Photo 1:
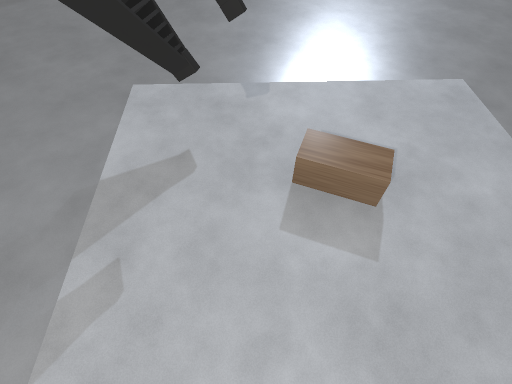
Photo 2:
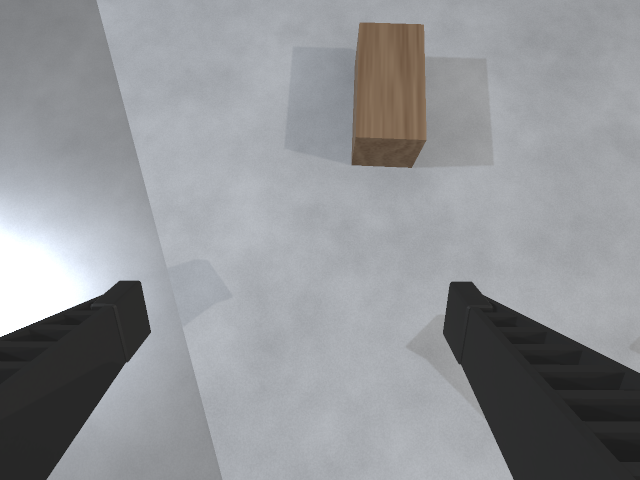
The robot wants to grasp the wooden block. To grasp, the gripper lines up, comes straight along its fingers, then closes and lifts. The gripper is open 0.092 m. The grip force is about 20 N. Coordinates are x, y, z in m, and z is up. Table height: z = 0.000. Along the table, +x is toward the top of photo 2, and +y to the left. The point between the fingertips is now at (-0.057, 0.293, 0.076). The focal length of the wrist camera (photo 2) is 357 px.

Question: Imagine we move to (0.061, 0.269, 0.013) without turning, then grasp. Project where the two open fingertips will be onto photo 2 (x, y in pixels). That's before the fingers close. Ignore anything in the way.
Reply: (268, 101) and (432, 100)

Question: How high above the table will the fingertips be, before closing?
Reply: 0.013 m

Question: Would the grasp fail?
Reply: No
